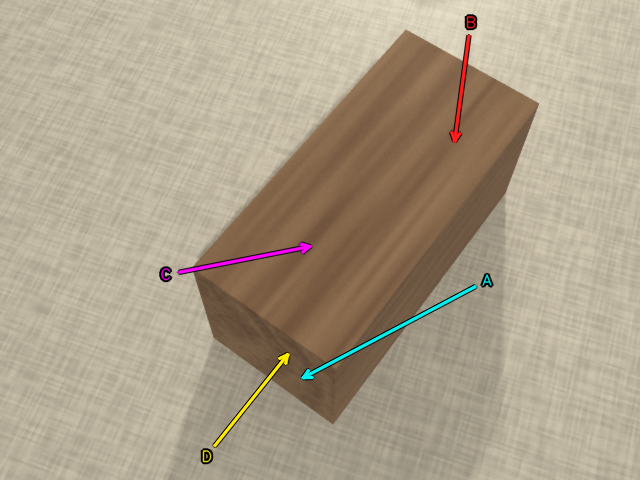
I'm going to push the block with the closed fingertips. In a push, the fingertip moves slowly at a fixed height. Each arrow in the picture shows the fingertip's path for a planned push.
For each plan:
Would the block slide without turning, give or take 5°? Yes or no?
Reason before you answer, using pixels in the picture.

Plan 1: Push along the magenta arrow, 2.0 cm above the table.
Center of mass: (369, 225)
Path: (179, 272) to (309, 246)
Looking along the push, its line passes 0.1 cm right of the center of mass.
The fingertip meets that side 49° from head-on, so it slides along it, and the force ends up right of the center of mass.
That turns it counterclockwise.
Answer: No
